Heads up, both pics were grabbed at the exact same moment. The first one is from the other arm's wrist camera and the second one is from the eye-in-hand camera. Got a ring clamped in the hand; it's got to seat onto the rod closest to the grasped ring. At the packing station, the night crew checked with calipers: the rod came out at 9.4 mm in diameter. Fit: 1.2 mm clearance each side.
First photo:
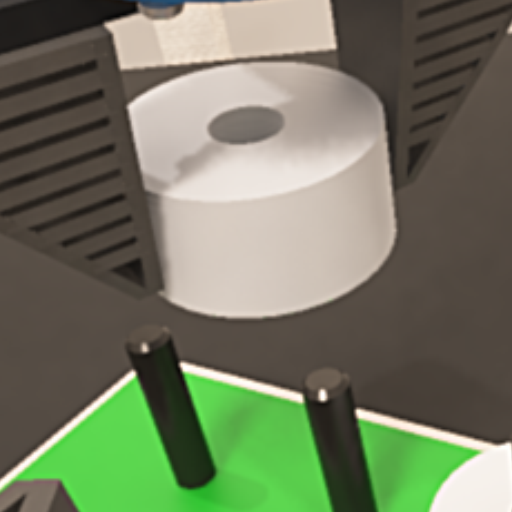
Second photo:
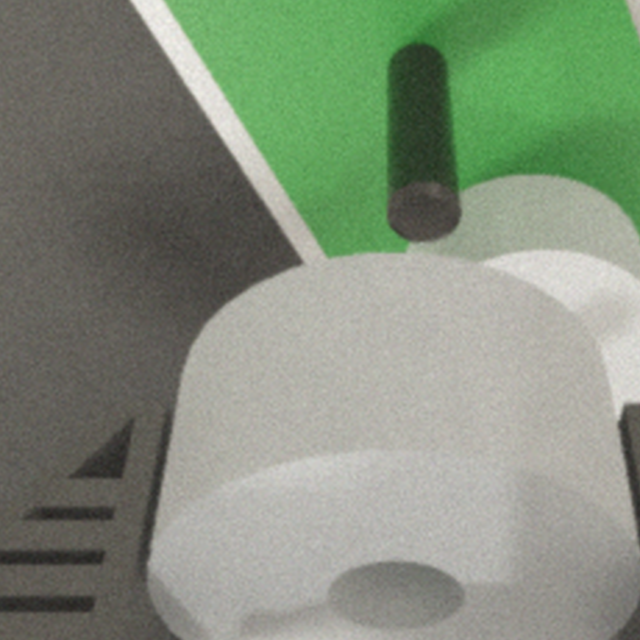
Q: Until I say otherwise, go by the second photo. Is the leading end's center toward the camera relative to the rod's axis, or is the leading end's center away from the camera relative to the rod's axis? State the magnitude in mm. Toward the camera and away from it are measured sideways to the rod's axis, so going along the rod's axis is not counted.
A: 0 mm
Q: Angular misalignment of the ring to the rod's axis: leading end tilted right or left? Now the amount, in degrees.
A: 0°
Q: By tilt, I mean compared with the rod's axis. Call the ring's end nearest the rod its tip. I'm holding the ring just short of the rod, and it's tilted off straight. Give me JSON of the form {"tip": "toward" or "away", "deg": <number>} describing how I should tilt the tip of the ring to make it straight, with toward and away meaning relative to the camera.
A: {"tip": "away", "deg": 7}
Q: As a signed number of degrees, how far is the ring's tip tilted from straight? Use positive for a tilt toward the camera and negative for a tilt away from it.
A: +7°
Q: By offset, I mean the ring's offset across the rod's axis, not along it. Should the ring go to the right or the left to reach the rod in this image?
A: The right
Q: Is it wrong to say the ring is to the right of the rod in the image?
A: Yes
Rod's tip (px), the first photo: (323,379)
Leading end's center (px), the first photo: (269,238)
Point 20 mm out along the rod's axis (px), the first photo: (302,290)
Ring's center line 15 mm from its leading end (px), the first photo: (253,160)
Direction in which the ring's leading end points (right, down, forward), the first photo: [0.02, 0.73, 0.68]
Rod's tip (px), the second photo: (424,219)
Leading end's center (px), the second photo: (395,404)
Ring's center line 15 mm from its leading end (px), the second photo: (395,534)
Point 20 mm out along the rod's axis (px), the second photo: (428,323)
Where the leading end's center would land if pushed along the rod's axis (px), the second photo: (394,221)
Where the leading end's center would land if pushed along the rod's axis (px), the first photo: (307,388)
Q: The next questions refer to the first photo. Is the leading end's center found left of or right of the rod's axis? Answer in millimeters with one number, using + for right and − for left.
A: -3
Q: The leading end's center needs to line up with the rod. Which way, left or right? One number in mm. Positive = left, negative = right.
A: -3
